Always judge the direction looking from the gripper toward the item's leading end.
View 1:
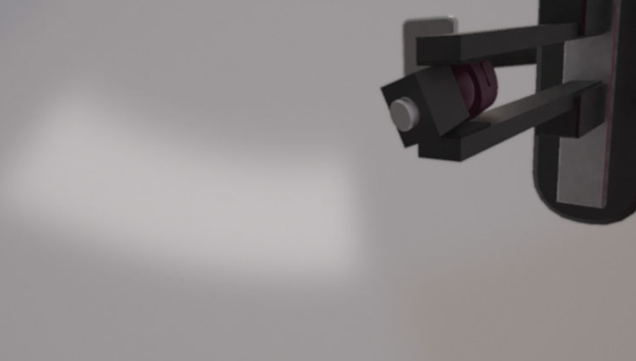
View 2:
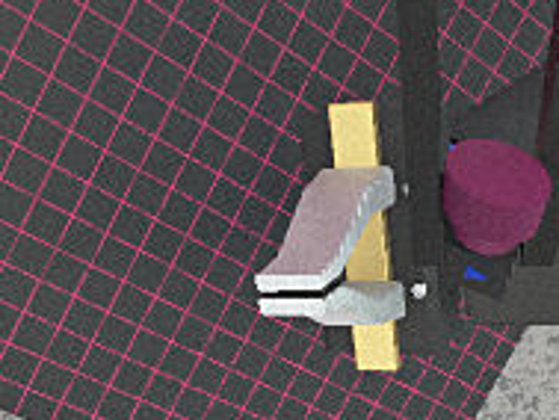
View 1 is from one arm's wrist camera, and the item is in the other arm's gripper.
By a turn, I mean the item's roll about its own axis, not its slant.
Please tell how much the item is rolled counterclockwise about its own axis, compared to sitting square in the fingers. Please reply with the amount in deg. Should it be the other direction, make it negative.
-21
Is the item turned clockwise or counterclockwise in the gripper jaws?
Clockwise
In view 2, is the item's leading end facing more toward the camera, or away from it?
Away
